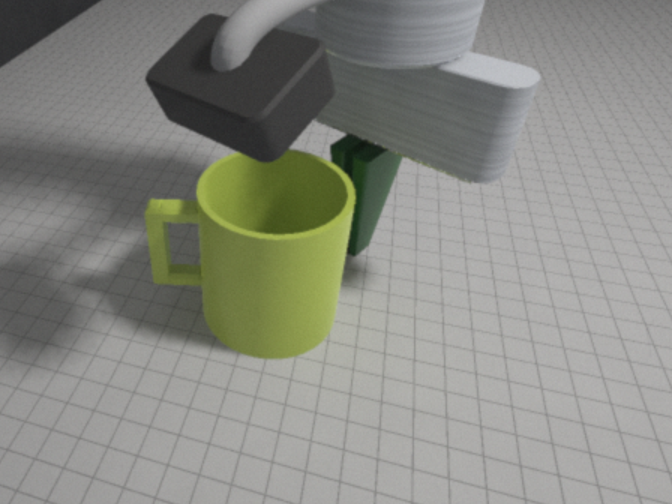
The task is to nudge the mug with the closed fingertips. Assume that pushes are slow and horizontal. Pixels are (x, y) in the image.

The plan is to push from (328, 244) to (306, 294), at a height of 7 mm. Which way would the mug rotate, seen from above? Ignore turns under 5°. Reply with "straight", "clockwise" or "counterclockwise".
clockwise
